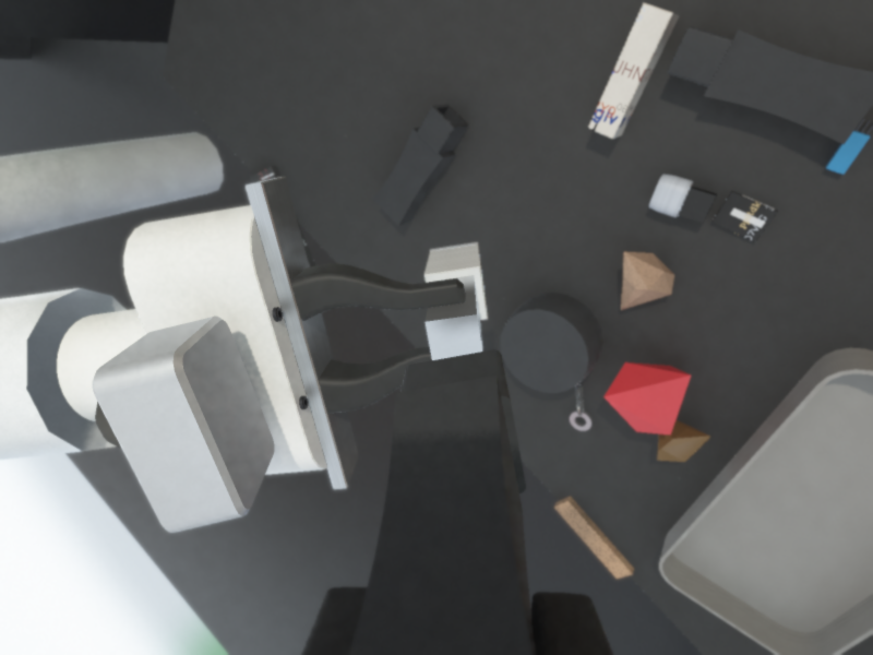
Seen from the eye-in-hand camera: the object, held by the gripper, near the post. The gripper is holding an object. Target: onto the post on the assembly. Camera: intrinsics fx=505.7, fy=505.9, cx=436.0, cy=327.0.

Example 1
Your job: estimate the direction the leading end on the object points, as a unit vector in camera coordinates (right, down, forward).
[0.04, -0.35, 0.94]

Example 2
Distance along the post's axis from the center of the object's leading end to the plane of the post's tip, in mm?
42.5 mm

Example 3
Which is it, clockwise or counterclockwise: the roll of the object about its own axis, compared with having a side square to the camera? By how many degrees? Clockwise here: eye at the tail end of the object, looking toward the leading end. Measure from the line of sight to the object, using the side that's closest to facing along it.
counterclockwise, 10°

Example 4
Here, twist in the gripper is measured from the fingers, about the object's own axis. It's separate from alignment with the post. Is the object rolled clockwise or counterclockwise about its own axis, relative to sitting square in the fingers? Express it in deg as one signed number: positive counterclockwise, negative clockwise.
+11

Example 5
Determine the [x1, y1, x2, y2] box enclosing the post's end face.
[425, 314, 484, 368]

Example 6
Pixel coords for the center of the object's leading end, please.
[460, 399]

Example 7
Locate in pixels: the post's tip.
[454, 342]

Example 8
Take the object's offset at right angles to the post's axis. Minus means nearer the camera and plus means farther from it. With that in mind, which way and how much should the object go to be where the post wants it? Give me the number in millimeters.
+2.7 mm

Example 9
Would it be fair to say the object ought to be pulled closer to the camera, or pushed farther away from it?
pushed

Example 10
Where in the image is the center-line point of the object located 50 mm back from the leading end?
[462, 554]

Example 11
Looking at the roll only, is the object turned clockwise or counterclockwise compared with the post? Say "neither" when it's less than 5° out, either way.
neither

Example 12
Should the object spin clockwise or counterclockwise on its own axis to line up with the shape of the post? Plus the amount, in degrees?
clockwise, 3°

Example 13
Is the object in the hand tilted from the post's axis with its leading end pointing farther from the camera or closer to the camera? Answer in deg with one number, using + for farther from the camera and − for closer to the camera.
+1

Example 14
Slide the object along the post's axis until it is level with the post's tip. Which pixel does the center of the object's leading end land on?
[461, 334]

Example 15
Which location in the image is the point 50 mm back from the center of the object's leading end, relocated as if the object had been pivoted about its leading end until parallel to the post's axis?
[459, 558]

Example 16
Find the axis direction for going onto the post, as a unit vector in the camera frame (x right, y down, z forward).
[0.05, -0.36, 0.93]

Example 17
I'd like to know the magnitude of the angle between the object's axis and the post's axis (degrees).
1°
